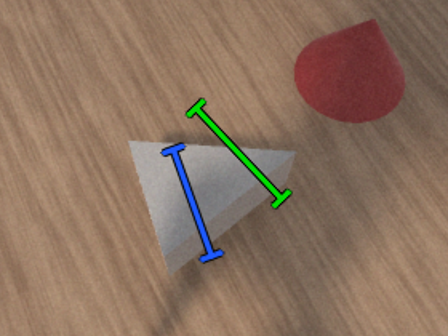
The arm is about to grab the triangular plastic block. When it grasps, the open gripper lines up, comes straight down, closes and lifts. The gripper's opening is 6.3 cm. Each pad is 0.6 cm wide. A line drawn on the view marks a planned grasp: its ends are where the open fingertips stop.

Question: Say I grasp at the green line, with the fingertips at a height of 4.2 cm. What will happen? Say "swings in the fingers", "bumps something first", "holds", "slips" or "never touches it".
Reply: never touches it
